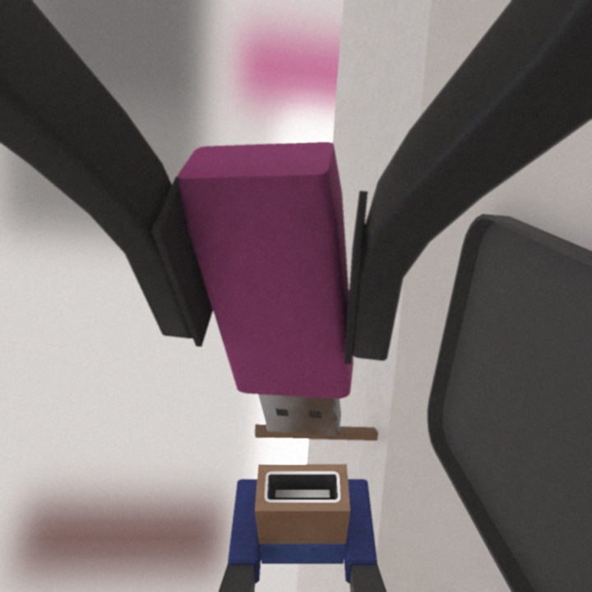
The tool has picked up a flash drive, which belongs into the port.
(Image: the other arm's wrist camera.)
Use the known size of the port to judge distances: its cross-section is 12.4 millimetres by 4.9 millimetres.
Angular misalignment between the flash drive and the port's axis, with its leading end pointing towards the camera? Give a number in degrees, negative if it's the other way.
1
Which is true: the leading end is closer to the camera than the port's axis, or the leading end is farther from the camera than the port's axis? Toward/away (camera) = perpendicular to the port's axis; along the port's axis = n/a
farther
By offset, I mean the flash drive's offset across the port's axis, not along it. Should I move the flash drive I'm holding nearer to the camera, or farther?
I should move it nearer.
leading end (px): (304, 423)
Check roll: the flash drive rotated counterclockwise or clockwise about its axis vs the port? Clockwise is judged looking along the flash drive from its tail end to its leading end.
clockwise
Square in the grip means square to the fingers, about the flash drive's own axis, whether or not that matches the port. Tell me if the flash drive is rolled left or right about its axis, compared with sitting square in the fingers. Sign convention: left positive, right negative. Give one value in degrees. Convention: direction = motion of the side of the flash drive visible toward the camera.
0
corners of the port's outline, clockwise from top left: (268, 474), (336, 474), (338, 499), (266, 499)
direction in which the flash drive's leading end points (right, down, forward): [0.11, 0.75, 0.65]
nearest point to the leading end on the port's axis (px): (302, 445)
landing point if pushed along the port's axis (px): (304, 465)
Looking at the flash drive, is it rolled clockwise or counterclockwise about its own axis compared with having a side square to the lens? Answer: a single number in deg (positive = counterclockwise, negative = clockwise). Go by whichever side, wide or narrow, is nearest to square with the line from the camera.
-17
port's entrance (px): (302, 486)
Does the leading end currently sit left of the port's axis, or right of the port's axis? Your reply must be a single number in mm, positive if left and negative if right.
0
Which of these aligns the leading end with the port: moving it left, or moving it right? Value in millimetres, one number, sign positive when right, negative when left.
0
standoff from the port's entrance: 13 mm
